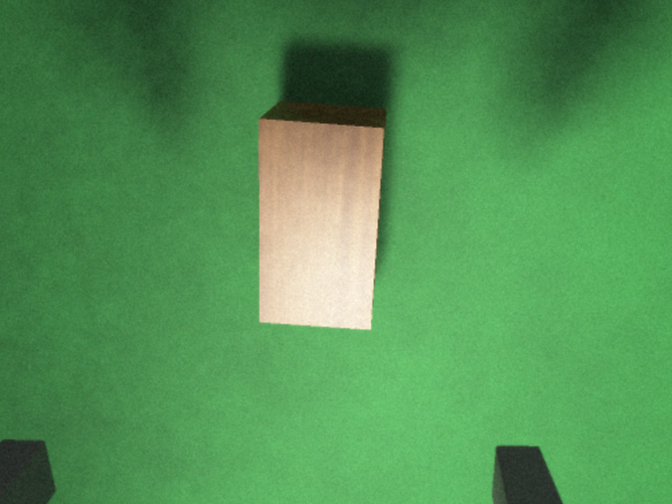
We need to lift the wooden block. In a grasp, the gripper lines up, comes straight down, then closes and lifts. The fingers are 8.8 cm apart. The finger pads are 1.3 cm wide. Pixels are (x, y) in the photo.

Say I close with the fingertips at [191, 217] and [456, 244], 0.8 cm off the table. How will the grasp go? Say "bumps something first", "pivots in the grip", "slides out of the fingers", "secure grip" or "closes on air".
secure grip
